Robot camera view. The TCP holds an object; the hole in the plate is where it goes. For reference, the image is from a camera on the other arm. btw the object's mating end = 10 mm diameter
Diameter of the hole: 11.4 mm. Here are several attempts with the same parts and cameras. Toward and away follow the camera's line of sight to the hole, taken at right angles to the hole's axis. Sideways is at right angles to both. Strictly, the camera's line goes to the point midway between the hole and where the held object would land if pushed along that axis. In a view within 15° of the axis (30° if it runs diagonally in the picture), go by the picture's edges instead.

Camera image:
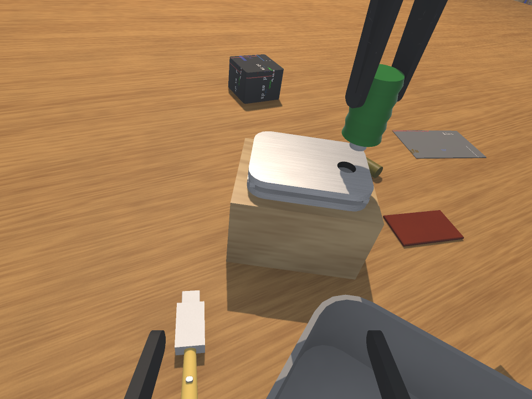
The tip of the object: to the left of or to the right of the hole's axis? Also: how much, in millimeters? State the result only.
right, 1.9 mm
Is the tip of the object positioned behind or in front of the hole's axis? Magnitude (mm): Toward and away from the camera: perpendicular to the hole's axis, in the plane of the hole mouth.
behind, 5.9 mm

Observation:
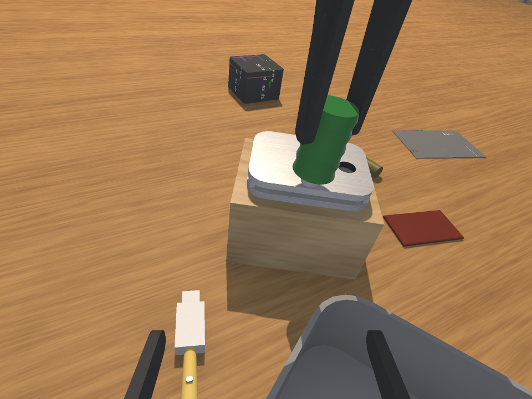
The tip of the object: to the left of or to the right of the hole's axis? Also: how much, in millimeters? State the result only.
left, 17.2 mm
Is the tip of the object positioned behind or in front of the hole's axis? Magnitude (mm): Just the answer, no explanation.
in front, 29.2 mm

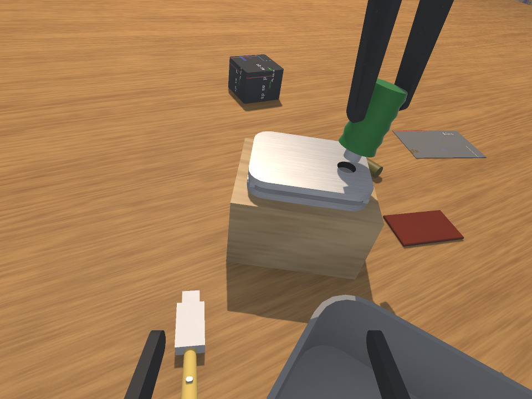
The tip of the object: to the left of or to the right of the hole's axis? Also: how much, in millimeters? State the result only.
right, 0.7 mm
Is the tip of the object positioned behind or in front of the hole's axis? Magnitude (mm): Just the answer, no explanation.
behind, 1.8 mm

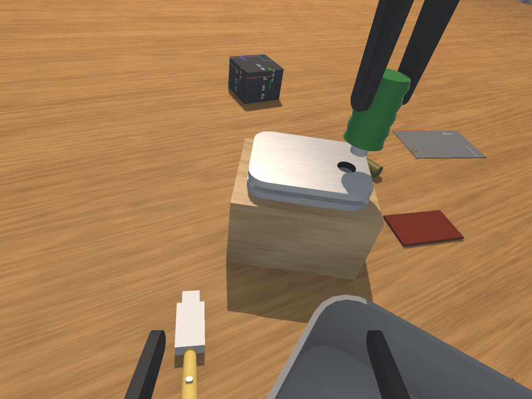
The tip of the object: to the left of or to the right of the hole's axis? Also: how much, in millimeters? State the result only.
right, 3.5 mm
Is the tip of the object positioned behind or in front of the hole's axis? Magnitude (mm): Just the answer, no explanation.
in front, 1.4 mm

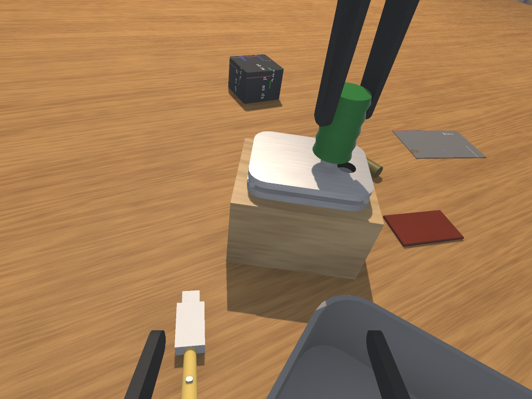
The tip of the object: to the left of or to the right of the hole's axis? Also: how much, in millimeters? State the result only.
left, 10.8 mm
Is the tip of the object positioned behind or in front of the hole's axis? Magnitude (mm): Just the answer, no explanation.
in front, 5.3 mm

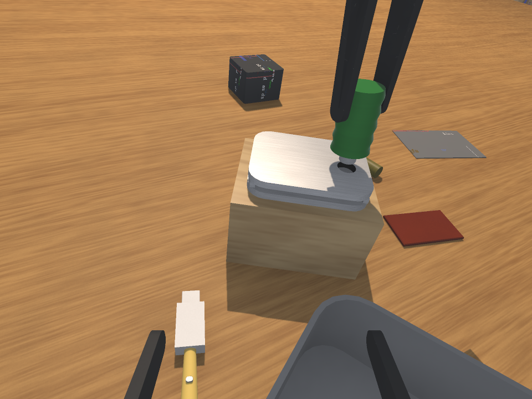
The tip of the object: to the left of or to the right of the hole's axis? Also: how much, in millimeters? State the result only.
left, 1.0 mm
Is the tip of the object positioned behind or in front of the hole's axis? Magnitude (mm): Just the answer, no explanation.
behind, 0.9 mm

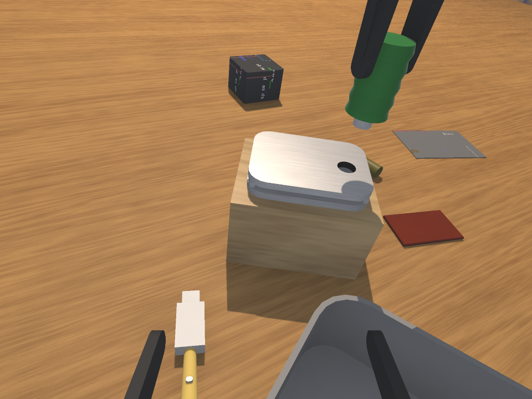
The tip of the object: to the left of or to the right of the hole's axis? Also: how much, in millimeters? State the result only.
0.0 mm
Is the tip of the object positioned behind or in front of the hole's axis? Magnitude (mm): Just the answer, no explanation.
0.0 mm

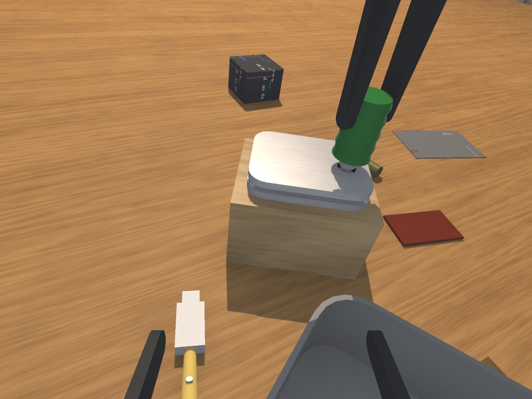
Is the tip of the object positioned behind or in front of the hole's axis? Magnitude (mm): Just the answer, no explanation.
behind, 0.3 mm
